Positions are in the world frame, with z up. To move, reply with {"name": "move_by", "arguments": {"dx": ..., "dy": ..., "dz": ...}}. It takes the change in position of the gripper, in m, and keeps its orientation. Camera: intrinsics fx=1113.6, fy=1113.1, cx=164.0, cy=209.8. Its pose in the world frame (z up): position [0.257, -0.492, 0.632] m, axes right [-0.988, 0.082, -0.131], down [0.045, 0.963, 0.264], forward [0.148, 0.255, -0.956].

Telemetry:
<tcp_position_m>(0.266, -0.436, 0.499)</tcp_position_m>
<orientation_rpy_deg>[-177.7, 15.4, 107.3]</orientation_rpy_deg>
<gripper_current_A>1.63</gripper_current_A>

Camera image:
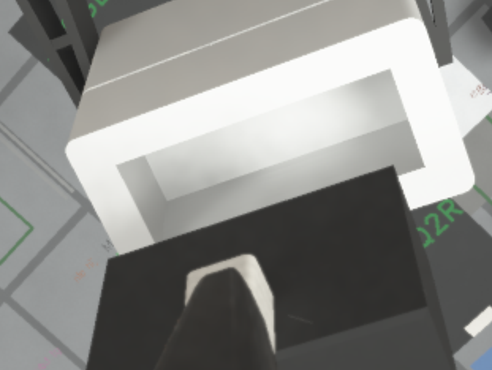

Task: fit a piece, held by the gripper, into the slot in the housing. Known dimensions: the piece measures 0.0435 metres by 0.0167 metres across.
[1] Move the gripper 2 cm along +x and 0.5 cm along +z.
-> {"name": "move_by", "arguments": {"dx": 0.020, "dy": 0.000, "dz": 0.005}}

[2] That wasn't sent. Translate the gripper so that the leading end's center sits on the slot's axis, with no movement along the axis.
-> {"name": "move_by", "arguments": {"dx": -0.001, "dy": -0.006, "dz": 0.002}}
